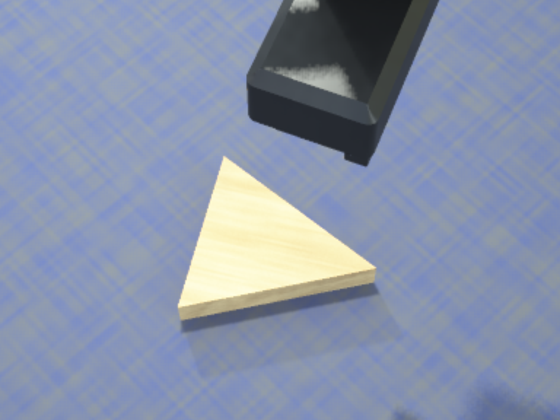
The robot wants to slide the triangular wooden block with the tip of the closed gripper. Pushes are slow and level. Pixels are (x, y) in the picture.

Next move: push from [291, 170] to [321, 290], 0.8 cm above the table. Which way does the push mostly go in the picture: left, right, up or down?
down

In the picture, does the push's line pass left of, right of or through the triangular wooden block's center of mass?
Right of it

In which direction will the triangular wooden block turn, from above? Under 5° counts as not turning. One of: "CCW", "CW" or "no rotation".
CW
